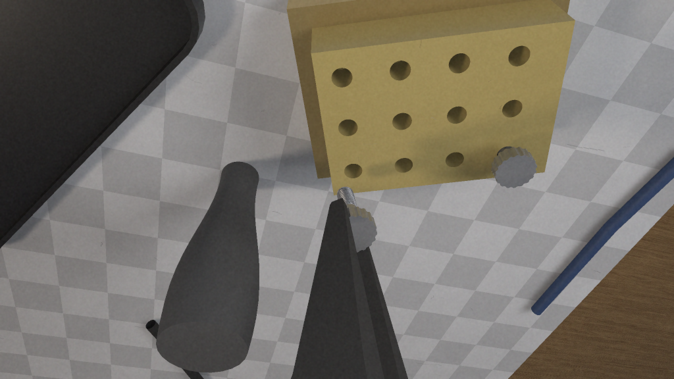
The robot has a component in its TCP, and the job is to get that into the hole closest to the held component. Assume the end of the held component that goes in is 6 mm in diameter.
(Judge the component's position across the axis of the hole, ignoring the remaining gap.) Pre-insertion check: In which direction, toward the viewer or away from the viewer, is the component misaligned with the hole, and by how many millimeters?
Away from the viewer, 2 mm

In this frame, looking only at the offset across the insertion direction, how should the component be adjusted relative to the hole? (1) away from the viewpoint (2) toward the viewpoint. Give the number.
2

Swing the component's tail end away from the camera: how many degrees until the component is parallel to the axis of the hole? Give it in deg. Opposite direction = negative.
7

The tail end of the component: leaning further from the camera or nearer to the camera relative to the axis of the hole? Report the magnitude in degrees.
nearer, 7°

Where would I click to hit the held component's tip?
(344, 193)

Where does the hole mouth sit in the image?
(353, 171)

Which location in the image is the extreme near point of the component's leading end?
(344, 186)

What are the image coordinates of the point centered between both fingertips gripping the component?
(348, 218)

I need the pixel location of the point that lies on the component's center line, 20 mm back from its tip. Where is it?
(352, 225)

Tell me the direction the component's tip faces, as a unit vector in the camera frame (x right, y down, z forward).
[-0.11, -0.52, 0.85]

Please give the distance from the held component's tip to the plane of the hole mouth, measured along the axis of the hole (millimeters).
11 mm

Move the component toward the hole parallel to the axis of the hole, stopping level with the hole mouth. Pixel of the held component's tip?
(343, 175)

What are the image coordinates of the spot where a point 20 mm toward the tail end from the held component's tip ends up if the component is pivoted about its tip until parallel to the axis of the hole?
(347, 232)
